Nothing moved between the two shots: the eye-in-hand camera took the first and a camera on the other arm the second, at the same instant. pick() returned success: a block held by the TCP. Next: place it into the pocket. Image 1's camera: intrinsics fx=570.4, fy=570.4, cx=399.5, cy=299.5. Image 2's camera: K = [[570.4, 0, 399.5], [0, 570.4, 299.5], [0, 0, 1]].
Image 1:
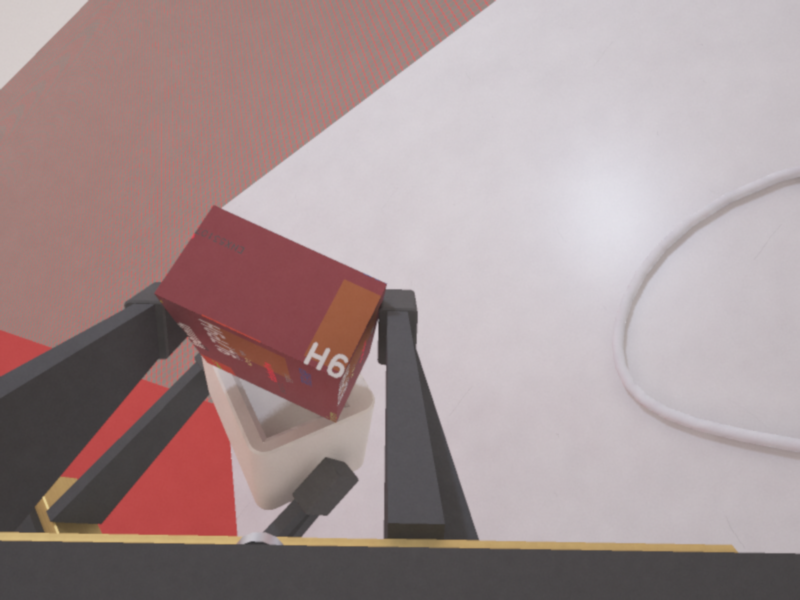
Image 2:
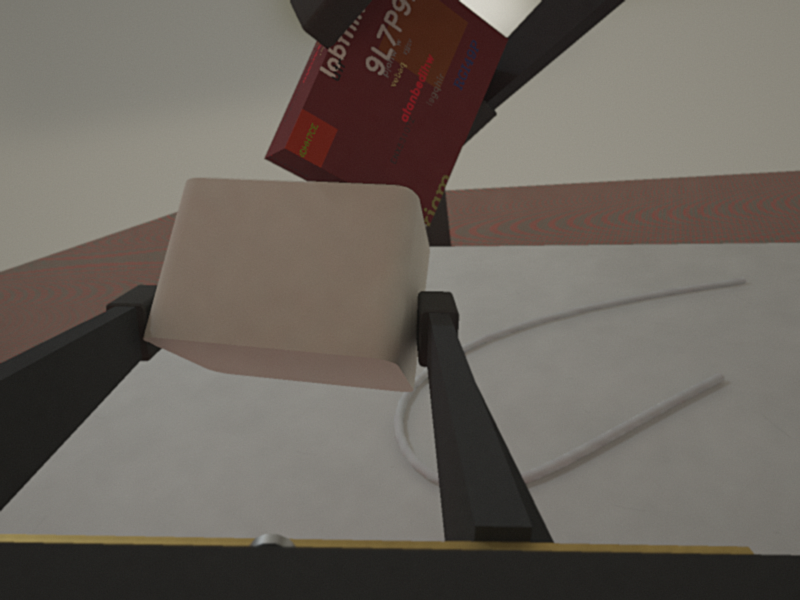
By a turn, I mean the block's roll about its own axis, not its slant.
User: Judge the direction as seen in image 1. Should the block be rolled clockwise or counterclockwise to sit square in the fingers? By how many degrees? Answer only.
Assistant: 23° counterclockwise
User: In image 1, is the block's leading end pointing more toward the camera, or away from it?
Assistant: away
